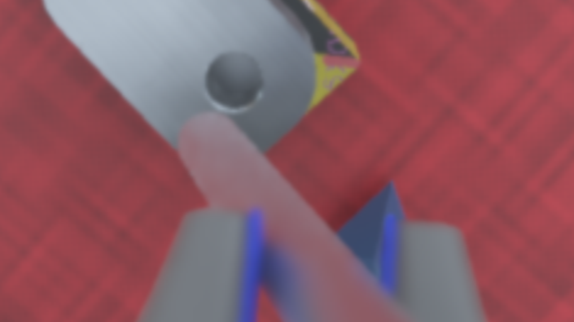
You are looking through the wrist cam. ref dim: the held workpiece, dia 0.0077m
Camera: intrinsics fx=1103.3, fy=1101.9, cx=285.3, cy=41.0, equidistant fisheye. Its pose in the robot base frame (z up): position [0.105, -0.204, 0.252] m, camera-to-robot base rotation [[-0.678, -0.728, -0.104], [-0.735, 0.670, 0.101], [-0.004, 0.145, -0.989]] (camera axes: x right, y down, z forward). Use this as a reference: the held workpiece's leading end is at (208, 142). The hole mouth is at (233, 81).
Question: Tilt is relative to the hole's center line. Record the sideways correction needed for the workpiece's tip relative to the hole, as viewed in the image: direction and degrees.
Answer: Right, 14°

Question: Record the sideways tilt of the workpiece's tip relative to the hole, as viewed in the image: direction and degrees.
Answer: Left, 14°

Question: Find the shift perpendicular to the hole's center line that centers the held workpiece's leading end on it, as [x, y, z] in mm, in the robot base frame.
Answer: [-0.7, -0.7, 0.0]

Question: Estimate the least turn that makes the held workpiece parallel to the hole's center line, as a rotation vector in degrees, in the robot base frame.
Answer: [-10, 10, 0]

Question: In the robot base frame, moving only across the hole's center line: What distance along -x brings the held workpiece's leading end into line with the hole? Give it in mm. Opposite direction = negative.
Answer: 1
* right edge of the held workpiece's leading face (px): (239, 141)
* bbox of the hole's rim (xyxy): [204, 53, 262, 109]
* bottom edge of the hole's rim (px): (233, 110)
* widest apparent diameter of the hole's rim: 58 px
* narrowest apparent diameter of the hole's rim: 57 px
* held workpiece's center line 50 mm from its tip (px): (321, 292)
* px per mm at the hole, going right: 6.3
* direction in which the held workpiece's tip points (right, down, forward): [-0.24, -0.15, 0.96]

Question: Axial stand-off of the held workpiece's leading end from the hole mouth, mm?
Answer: Can't tell exactly when looking along the axis: probably 35 to 54 mm. A look from the side would help.
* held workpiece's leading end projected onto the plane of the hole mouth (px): (227, 81)
